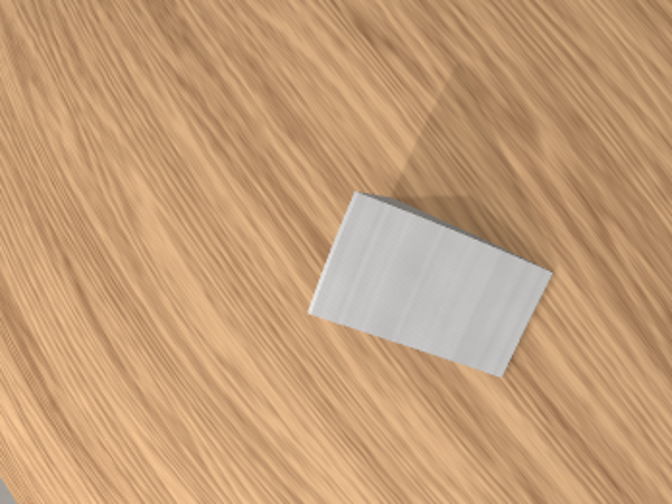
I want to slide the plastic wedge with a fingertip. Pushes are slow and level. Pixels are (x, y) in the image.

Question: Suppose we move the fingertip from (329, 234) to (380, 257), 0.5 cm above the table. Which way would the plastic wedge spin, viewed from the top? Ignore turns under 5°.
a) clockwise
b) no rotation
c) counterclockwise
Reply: b
